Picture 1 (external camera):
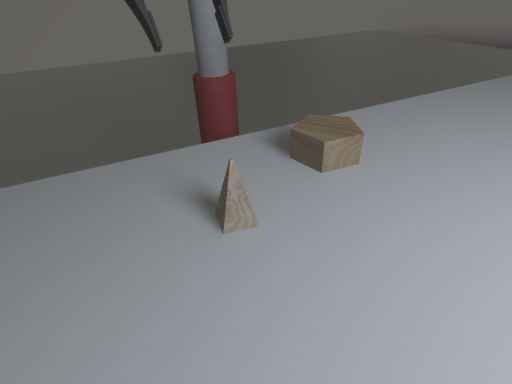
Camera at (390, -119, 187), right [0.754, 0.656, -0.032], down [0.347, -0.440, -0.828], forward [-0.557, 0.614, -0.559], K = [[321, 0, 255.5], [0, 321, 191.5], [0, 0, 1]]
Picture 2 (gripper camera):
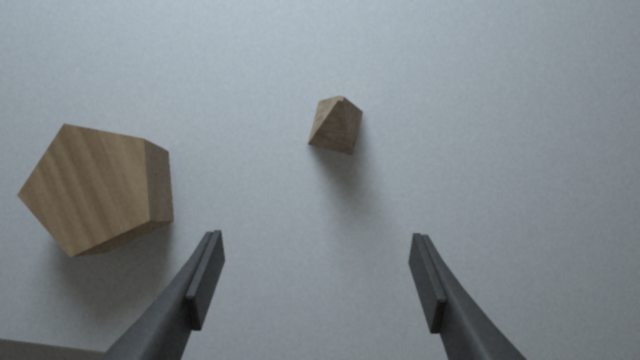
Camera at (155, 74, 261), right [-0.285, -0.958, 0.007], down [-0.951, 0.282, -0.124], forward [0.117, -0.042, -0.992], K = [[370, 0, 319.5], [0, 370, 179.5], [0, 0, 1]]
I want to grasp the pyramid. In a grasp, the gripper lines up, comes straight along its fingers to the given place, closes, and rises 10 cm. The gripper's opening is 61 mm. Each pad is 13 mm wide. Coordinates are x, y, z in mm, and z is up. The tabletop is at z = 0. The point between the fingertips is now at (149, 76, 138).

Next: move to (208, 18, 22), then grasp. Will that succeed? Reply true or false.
false
